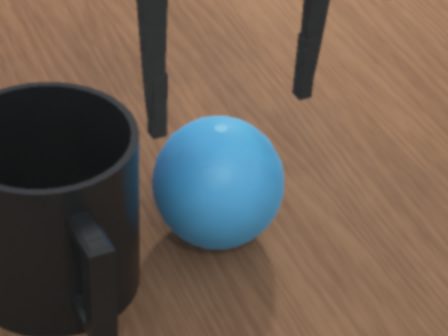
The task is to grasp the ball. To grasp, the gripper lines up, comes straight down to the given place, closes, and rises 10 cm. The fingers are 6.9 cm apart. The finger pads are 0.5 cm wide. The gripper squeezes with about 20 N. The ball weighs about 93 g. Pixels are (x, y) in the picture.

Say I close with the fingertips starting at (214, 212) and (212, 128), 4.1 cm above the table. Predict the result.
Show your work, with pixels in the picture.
Way in: clear.
The fingers overlap it by 2.5 cm from their tips.
Width at the pads: 6.3 cm
Once gripped, the pads press on it about 10° from head-on.
Weight: about 93 g
Center of mass: (217, 183), 0.3 cm horizontally from the middle of where it's gripped
The pads can hold that.
Answer: It's held firmly, and lifts cleanly.
